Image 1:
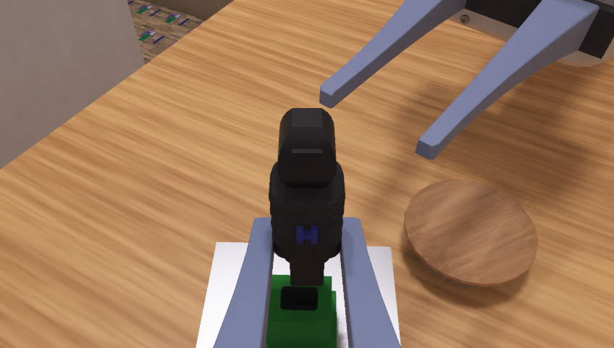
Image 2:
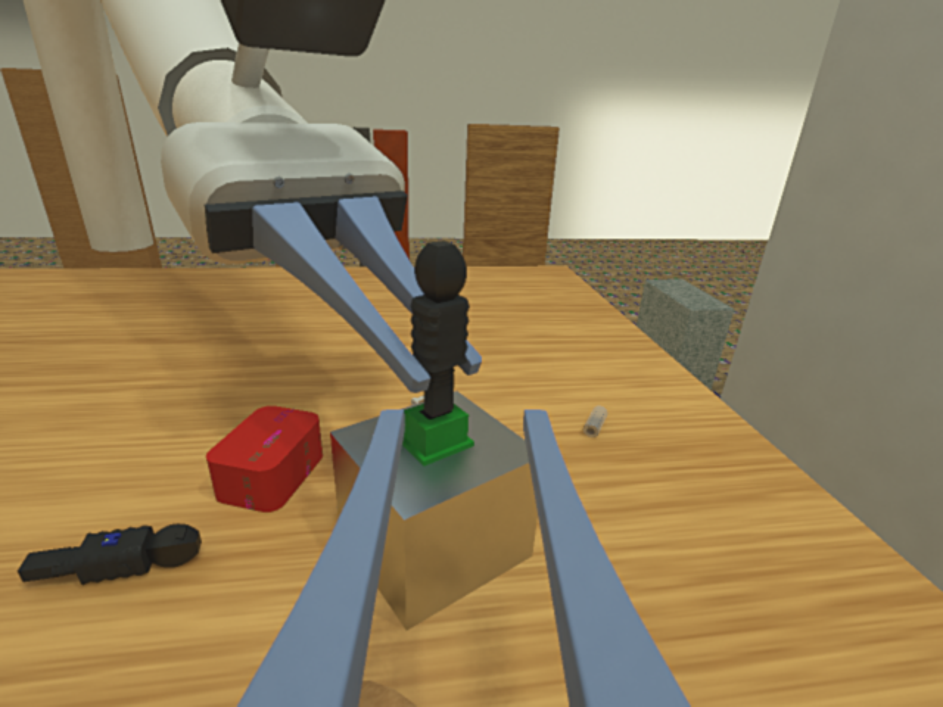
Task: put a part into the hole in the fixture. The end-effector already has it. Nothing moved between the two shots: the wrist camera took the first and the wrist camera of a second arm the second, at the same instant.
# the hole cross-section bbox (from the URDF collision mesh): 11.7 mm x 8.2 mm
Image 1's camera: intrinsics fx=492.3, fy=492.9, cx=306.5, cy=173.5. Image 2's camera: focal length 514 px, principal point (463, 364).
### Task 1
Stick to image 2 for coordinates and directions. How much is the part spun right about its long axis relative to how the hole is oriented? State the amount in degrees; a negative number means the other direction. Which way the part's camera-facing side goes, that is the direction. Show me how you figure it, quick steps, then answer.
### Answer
Across its tip, its midline runs from (428, 413) to (448, 406)
Matched to the hole, that would run from (427, 413) to (448, 406)
So it's rolled about 2° right
=> 2

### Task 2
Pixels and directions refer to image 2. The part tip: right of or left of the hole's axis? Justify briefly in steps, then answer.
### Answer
Tip at (438, 410), hole at (435, 411)
Gap along the axis ≈ 4.2 mm
Pushed straight in, it lands at (438, 419)
Its miss has a component of 2.5 px right
Scale that way ≈ 2.52 px/mm
Offset = 2.5 / 2.52 = 1.0 mm
=> right

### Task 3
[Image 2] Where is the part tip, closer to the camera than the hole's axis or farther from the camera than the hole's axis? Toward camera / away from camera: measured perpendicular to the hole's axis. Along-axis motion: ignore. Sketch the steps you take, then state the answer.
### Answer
Image 2: tip at (438, 410), hole at (435, 411)
Image 1: tip at (306, 276), hole at (299, 298)
Let g be the gap along the axis, d the offset away from image 2's camera, and s the offset to the right in image 2
s ≈ 1.0 mm
In image 2 it looks 0.6 mm out along the axis: 0.85 g + 0.53 d = 0.6
In image 1 it looks 6.4 mm out along the axis: 0.49 g - 0.69 d + 0.53 s = 6.4
Solving: g = 4.2 mm, d = -5.5 mm
=> closer

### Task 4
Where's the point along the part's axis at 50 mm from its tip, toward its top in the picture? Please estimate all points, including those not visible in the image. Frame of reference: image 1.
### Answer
(306, 165)

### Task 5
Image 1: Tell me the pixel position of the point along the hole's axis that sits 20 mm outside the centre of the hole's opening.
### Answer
(298, 262)

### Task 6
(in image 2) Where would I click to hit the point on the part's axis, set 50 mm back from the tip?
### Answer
(440, 286)

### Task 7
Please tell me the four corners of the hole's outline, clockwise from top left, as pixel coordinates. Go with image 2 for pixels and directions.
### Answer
(418, 411), (442, 403), (453, 411), (429, 420)

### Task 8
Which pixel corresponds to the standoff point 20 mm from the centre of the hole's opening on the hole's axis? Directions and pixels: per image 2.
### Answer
(436, 367)

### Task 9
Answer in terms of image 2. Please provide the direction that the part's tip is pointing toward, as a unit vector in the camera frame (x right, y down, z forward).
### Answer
[-0.04, 0.89, 0.45]

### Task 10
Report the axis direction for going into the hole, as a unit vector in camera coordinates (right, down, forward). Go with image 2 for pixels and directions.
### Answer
[-0.04, 0.89, 0.45]

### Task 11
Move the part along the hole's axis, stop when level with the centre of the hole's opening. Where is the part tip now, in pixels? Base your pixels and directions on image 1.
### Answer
(306, 283)
